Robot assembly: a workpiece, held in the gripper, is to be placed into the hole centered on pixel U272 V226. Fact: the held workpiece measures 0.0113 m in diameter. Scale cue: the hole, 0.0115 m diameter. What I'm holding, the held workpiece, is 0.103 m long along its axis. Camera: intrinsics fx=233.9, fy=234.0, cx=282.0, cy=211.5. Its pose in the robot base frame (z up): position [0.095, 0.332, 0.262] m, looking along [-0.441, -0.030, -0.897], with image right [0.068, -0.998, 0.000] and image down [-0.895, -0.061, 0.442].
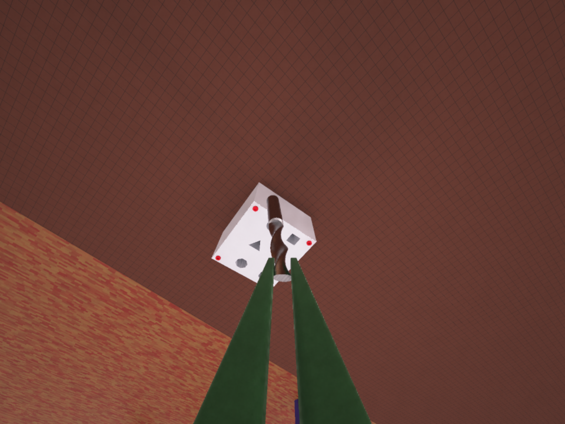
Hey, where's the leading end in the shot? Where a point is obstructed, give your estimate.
[272, 200]
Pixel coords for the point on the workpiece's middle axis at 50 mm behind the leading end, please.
[276, 227]
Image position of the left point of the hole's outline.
[266, 225]
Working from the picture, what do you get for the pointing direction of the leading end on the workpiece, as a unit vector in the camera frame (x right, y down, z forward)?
[-0.09, -0.44, 0.89]
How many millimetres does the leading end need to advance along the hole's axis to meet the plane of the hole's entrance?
8.1 mm
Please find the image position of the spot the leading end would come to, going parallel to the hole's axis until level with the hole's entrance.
[273, 196]
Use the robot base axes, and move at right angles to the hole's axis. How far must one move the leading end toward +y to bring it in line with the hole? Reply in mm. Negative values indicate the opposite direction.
-0.6
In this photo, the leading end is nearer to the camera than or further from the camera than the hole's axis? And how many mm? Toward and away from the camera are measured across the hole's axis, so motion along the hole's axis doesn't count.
Nearer, 32.0 mm
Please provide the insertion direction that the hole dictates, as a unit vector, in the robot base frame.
[0.00, 0.00, -1.00]
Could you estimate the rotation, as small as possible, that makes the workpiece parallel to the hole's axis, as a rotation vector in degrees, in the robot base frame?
[-5, 0, 0]
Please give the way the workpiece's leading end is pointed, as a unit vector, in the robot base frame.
[0.00, 0.09, -1.00]
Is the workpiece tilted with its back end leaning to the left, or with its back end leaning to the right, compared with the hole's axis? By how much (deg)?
Right, 5°
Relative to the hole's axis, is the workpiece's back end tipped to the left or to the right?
Right
